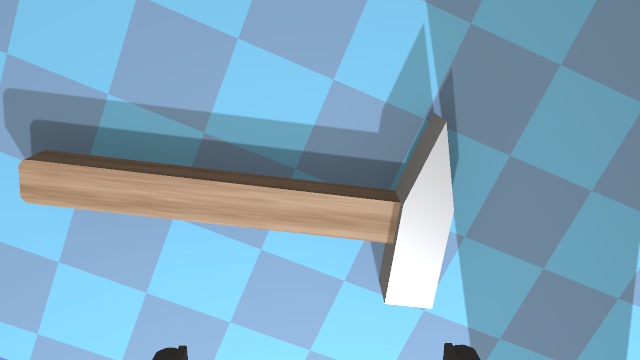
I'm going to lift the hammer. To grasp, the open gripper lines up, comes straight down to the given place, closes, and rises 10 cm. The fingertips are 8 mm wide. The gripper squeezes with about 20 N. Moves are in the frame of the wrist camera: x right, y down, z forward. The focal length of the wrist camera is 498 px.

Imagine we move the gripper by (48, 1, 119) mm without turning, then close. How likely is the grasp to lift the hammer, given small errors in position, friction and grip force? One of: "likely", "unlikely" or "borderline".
borderline
